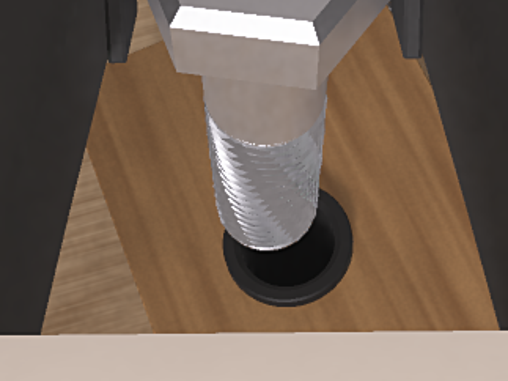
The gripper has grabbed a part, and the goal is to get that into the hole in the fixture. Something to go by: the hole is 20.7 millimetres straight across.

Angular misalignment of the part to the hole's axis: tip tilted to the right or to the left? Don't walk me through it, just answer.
left
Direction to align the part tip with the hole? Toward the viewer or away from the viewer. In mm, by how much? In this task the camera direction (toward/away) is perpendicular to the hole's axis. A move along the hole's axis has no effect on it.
away, 7.3 mm
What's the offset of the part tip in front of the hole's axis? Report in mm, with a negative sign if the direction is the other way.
7.3
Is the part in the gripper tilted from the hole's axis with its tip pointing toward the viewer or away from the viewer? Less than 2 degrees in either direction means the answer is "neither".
away
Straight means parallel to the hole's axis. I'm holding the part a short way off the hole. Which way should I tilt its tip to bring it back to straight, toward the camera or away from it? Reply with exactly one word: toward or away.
toward
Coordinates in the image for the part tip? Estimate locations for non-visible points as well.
(266, 203)
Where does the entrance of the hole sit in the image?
(286, 239)
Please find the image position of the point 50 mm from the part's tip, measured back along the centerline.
(265, 106)
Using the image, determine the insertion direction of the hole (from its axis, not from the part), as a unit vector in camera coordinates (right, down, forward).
[0.15, 0.55, 0.82]
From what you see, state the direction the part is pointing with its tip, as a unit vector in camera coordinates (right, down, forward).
[0.03, 0.44, 0.90]
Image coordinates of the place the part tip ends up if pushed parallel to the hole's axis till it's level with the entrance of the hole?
(286, 272)
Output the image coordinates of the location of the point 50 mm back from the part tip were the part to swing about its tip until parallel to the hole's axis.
(228, 72)
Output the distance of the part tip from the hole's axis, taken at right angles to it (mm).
7.5 mm
